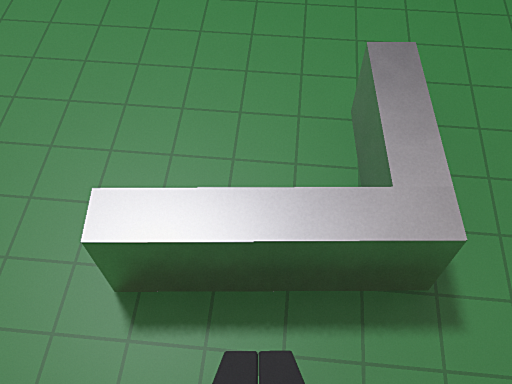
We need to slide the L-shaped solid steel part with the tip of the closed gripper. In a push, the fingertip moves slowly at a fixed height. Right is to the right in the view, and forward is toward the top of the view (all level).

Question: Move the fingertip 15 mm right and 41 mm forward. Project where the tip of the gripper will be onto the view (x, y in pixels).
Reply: [307, 238]

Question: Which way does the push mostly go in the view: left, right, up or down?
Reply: up

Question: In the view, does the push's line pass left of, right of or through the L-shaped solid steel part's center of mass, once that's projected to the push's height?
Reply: Through it

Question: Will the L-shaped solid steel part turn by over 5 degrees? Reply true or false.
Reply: false
